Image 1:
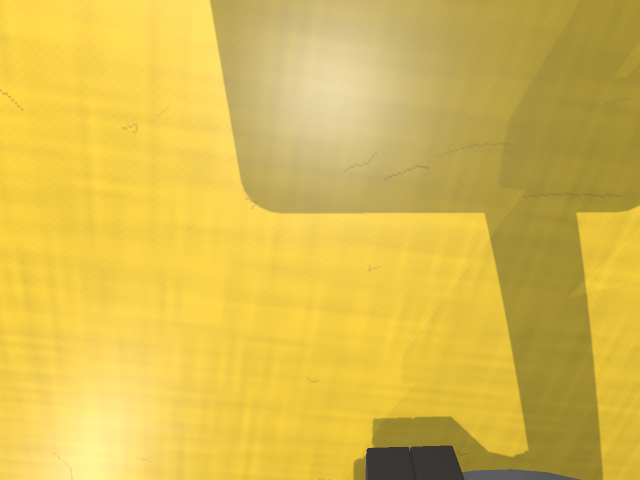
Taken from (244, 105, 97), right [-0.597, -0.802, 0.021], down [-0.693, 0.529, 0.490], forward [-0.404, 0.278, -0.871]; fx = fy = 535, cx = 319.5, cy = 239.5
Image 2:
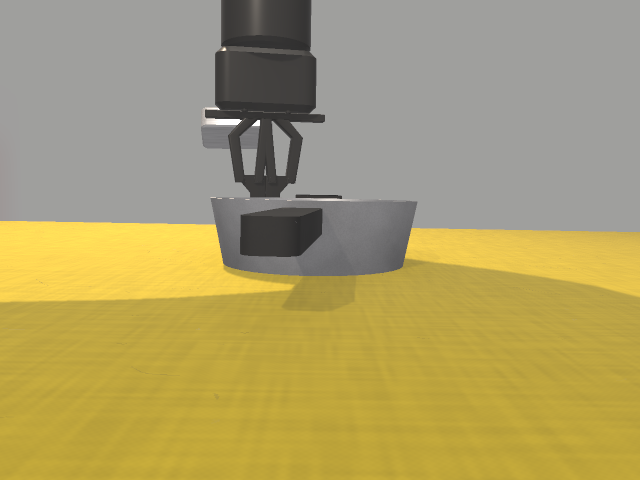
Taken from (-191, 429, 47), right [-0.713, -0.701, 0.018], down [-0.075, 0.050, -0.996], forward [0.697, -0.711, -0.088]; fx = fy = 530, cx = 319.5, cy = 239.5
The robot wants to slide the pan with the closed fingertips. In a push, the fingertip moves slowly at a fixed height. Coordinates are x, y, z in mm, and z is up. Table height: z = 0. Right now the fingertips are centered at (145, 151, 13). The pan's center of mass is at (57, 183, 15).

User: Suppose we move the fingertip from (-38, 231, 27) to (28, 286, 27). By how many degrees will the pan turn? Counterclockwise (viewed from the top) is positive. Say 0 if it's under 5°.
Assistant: -31
